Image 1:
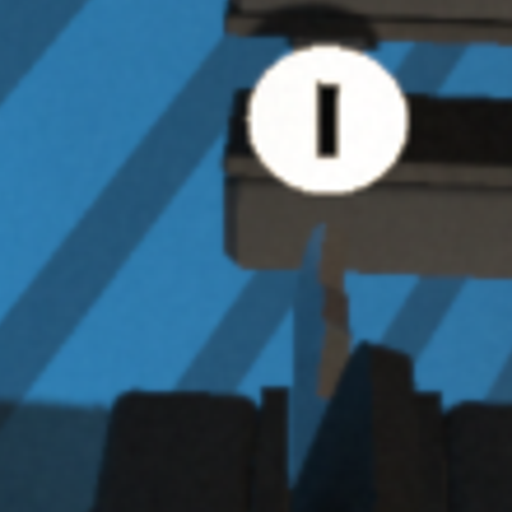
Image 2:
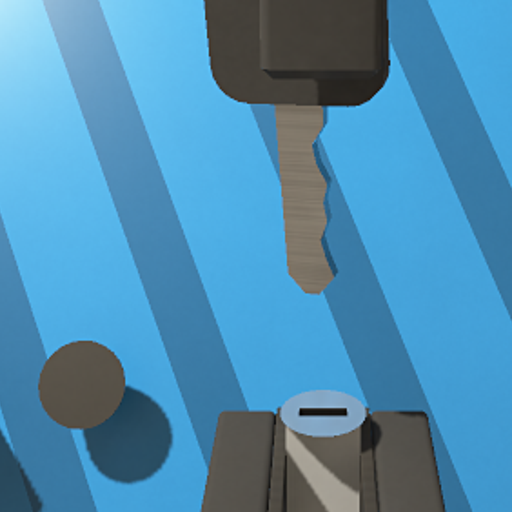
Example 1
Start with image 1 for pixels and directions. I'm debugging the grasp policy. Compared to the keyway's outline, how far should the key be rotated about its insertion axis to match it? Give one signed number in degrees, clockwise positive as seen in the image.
-19°

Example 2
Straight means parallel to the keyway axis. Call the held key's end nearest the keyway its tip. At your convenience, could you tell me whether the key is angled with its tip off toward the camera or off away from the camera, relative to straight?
Toward

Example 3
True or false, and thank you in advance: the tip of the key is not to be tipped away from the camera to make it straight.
False

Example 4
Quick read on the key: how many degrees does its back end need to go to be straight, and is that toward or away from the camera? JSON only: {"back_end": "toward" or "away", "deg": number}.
{"back_end": "toward", "deg": 4}

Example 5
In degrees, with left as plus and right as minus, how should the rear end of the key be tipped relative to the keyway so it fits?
+2°

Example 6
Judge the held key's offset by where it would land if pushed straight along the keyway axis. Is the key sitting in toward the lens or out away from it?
out
